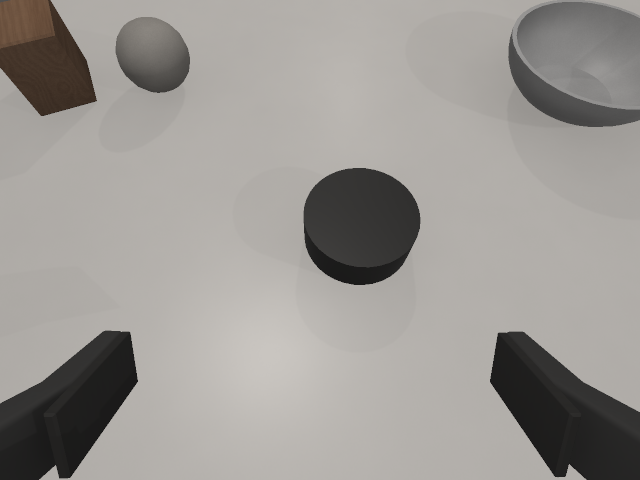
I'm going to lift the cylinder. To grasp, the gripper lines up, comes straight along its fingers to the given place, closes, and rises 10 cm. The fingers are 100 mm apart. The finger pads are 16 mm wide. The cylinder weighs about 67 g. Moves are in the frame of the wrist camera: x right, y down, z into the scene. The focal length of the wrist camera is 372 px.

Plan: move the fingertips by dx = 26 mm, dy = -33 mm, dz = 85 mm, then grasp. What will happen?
It slips out as the fingers close.
